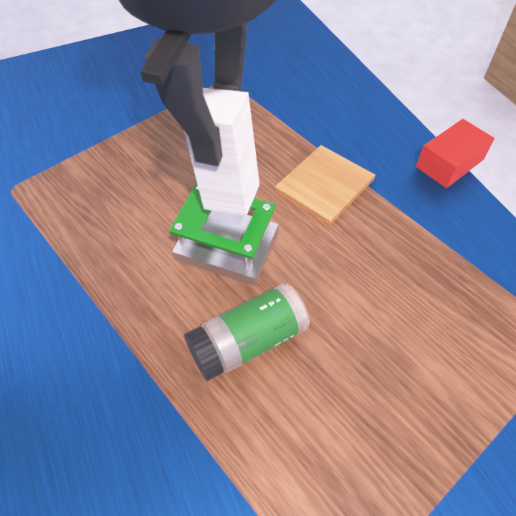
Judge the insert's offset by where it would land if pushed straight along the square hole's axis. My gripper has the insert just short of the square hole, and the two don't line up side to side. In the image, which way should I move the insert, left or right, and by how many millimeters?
Left, 4.8 mm
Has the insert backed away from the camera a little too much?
Yes
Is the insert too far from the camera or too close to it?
Too far from the camera, by 6.4 mm.
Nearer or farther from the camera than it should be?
farther
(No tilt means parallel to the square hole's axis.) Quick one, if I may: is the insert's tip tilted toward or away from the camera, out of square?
Toward
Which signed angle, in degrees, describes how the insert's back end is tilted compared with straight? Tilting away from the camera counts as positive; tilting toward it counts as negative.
+7.4°
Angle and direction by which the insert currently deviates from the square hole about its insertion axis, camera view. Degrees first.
4.2° counterclockwise
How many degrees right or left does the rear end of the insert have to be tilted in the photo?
3.0° right.
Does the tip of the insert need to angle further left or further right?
Further left
